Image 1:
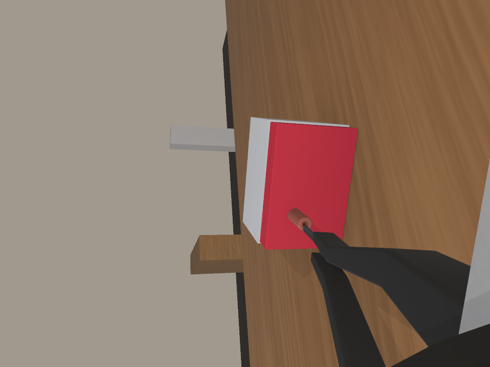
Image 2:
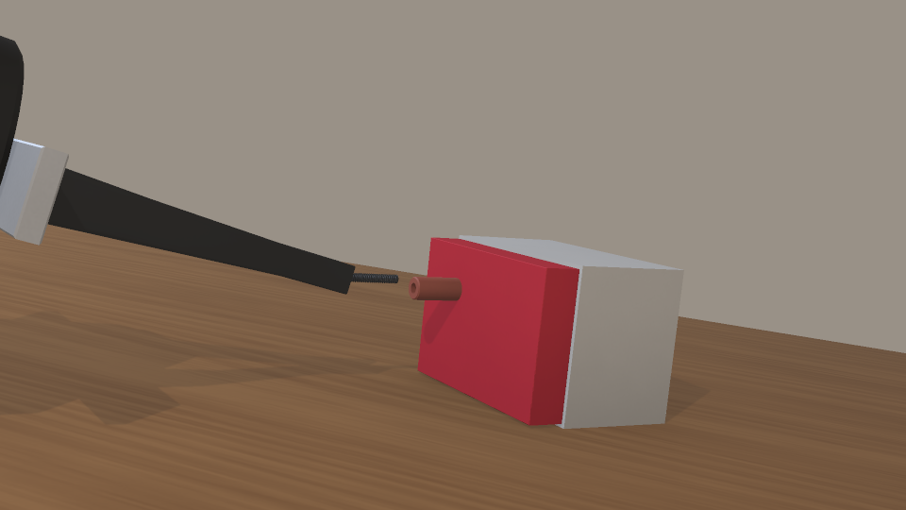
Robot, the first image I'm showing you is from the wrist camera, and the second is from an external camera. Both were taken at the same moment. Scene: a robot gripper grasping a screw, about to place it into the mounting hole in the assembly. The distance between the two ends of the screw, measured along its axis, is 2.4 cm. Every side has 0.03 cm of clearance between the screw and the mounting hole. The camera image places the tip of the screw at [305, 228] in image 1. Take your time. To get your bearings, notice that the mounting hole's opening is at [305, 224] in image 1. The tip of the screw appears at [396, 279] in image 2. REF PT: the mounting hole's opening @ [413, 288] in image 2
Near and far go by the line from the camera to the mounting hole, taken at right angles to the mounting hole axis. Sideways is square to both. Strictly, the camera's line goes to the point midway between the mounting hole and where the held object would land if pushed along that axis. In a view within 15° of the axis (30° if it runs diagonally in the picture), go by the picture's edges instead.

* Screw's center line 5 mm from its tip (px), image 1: [309, 232]
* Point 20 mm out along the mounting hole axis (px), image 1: [323, 239]
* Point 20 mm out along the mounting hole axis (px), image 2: [357, 286]
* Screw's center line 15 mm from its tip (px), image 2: [353, 277]
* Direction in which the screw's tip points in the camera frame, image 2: [0.89, 0.04, 0.44]
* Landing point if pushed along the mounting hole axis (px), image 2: [414, 279]
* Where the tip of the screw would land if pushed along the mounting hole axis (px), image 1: [300, 224]

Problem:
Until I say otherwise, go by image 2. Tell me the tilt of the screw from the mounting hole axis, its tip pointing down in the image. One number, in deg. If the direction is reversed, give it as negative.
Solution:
0

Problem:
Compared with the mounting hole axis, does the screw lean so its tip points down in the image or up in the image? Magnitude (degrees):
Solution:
0°

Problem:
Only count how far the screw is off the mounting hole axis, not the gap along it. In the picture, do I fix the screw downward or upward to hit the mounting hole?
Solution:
Fix it downward in the picture.

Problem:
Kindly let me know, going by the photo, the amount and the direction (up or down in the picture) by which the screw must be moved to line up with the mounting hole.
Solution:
Down, 3 mm

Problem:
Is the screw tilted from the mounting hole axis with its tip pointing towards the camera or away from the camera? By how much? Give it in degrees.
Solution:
Towards, 4°
